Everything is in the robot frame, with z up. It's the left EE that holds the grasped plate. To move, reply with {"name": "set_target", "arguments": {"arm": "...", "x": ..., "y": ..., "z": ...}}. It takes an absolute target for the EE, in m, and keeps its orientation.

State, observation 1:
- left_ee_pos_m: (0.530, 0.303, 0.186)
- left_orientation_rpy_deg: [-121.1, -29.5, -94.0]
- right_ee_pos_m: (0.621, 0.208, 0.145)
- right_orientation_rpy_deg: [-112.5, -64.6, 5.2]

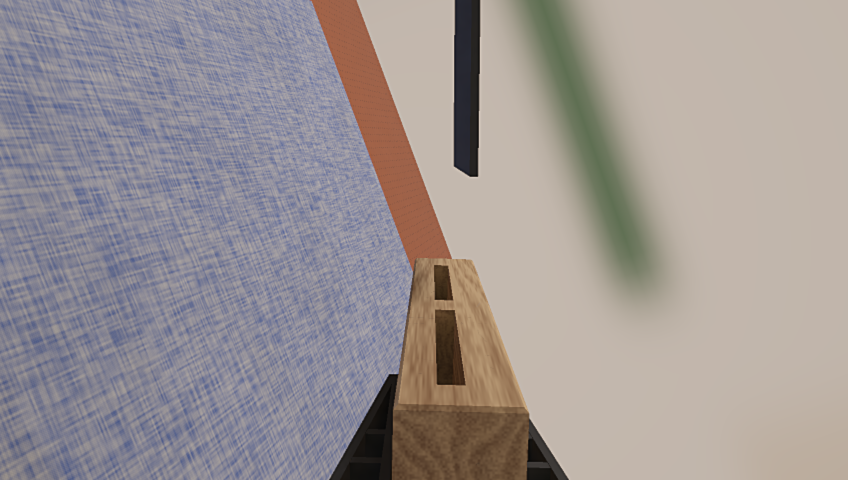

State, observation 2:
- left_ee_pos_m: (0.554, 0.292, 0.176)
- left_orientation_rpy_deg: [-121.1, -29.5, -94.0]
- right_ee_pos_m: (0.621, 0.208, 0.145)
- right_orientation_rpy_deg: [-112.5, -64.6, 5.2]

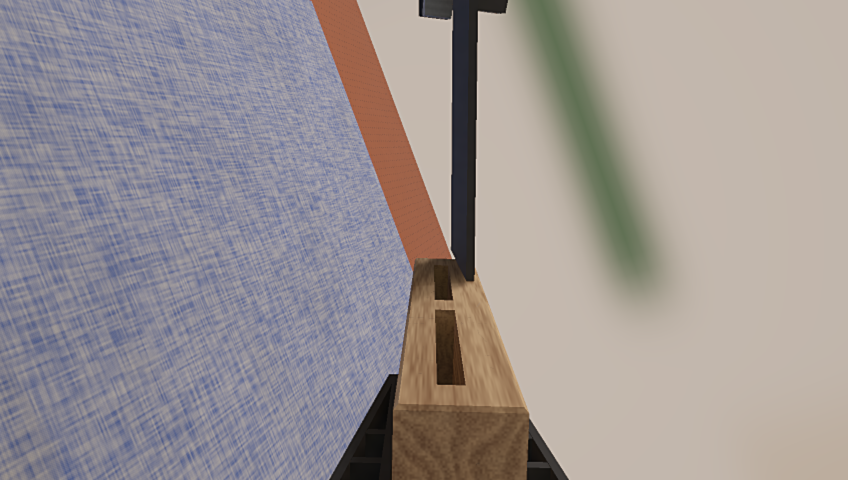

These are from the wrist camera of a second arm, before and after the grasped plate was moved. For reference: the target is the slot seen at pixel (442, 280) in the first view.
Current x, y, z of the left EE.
(0.554, 0.292, 0.176)
